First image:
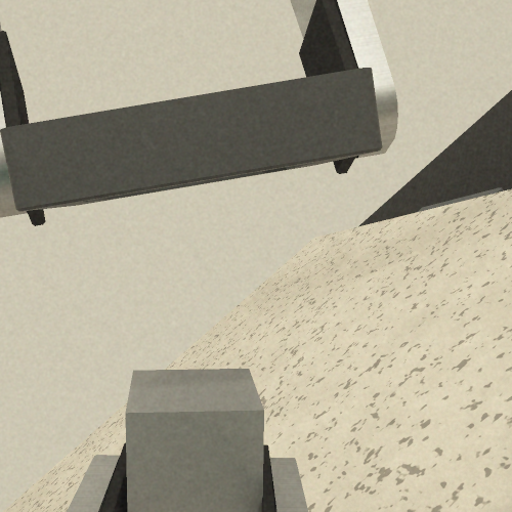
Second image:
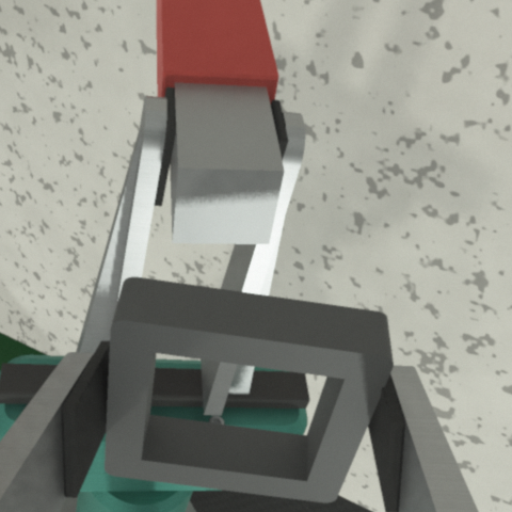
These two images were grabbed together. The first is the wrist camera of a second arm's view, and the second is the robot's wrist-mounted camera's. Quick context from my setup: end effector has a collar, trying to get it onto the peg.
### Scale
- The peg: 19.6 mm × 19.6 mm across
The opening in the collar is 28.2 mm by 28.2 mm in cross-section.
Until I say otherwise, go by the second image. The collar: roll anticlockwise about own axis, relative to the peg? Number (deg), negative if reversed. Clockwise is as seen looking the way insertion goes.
-1
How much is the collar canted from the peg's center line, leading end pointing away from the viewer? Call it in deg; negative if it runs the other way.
5
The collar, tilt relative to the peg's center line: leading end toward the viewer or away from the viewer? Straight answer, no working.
Away
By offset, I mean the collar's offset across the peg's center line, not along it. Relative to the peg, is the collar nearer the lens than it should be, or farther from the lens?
Farther
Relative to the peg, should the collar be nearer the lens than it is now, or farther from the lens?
Nearer
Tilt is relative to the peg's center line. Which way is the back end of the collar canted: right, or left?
It's canted left.
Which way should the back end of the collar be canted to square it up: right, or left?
It should be canted right.
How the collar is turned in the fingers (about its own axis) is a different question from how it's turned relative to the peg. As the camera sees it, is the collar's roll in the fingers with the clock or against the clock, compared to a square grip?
with the clock
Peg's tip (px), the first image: [193, 388]
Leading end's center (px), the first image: [198, 183]
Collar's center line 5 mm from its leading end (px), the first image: [192, 146]
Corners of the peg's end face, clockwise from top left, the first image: [133, 370], [249, 368], [264, 410], [125, 412]
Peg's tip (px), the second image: [226, 208]
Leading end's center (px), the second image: [239, 376]
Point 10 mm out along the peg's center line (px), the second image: [230, 246]
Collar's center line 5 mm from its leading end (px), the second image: [237, 401]
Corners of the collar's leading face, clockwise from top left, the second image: [123, 273], [390, 311], [332, 458], [114, 429]
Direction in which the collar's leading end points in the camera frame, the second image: [0.05, -0.60, 0.80]
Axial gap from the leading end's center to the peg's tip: 31.8 mm
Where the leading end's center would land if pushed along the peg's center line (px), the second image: [224, 238]
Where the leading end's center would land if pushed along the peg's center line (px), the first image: [198, 407]
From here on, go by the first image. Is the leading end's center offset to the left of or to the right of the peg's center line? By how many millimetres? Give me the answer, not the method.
Right, 0.8 mm
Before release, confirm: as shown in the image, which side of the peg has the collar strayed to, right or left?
Right
